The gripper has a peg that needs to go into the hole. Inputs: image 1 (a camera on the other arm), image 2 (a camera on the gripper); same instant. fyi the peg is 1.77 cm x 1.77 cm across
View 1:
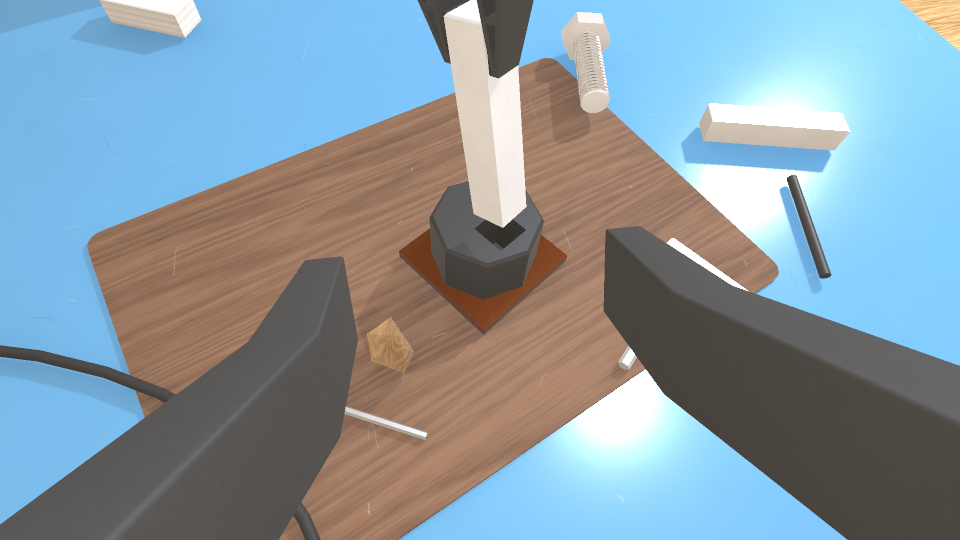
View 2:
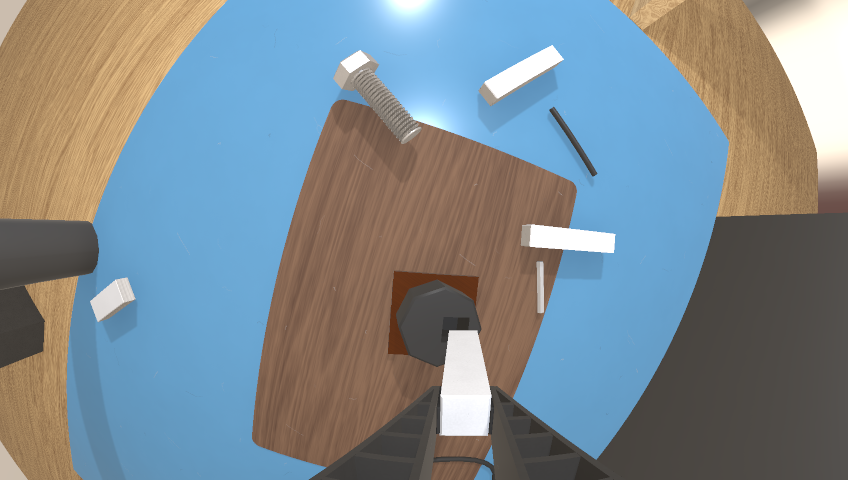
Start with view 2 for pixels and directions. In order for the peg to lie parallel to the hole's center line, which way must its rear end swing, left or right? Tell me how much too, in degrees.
right, 14 degrees

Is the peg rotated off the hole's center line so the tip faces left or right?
right

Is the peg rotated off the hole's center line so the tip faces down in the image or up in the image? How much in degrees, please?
down, 3 degrees

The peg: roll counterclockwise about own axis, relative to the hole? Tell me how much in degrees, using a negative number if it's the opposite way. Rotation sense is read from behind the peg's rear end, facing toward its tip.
5

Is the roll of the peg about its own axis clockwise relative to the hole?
no

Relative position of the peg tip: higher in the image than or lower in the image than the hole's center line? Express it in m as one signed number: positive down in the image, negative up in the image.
0.0032

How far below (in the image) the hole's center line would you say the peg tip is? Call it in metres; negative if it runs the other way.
0.0032
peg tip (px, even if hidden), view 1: [500, 211]
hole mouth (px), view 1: [500, 229]
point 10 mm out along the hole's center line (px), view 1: [501, 217]
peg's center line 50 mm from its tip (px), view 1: [490, 117]
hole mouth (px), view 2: [455, 330]
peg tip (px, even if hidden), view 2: [462, 343]
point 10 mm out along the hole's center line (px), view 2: [458, 334]
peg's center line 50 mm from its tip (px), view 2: [463, 373]
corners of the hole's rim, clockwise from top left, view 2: [443, 316], [469, 317], [466, 342], [440, 342]
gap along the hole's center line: 0.0180 m
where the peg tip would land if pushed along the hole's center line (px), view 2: [456, 334]
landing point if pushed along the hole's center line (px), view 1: [497, 233]

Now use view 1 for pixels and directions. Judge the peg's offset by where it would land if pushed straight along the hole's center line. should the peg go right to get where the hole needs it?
yes
